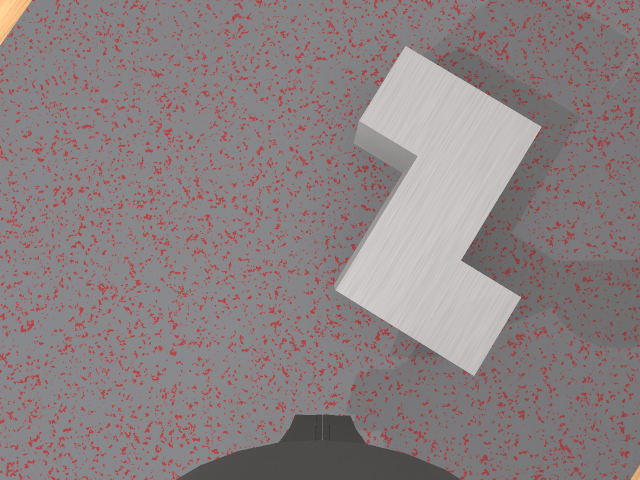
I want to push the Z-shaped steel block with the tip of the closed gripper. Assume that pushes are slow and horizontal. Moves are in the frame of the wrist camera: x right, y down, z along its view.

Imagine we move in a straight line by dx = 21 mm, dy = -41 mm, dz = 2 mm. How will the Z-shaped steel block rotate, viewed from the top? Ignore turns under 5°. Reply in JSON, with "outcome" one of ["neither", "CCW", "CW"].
{"outcome": "neither"}
